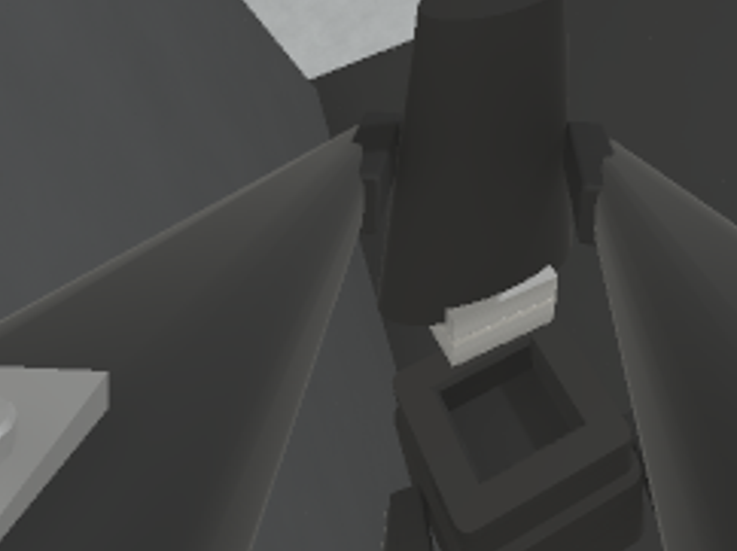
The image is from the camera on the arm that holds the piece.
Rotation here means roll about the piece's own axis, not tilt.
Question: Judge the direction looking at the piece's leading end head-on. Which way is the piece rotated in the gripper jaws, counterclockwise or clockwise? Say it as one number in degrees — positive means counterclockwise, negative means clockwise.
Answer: -31

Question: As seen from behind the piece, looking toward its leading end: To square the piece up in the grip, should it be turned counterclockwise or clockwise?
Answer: clockwise

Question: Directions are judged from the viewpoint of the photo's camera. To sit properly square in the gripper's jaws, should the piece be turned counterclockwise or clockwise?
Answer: clockwise

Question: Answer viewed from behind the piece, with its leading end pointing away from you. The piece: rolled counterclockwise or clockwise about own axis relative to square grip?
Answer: counterclockwise

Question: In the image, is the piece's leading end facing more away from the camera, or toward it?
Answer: away
